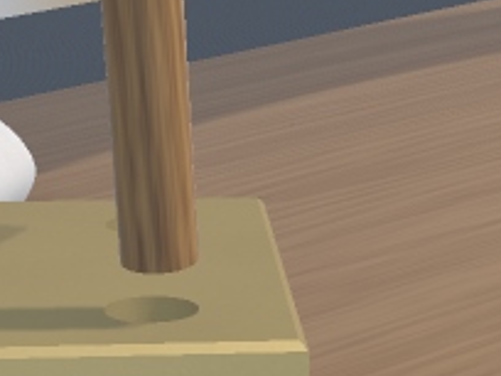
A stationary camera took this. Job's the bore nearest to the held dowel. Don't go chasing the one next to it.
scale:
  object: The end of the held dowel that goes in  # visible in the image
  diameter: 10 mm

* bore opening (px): (151,309)
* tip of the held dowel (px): (159,259)
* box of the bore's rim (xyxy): [103, 296, 199, 322]
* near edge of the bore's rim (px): (151,322)
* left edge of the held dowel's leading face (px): (120,261)
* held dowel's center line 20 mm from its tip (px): (149,108)
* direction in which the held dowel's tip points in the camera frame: [0.03, 0.92, 0.39]
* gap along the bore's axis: 8 mm
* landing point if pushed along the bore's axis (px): (160,319)
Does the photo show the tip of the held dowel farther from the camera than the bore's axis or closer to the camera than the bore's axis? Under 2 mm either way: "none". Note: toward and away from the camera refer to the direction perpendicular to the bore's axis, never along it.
closer
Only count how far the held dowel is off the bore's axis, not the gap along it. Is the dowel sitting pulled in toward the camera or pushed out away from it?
Pulled in toward the camera, 5 mm.
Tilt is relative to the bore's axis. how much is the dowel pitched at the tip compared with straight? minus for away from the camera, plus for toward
-6°
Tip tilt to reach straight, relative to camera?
6° toward the camera.
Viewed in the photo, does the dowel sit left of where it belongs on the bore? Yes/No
No
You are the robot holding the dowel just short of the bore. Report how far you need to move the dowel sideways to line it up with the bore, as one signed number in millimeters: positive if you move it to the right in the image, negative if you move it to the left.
-1 mm
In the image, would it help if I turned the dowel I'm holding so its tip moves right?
No
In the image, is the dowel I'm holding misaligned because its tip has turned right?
Yes
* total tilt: 7 degrees
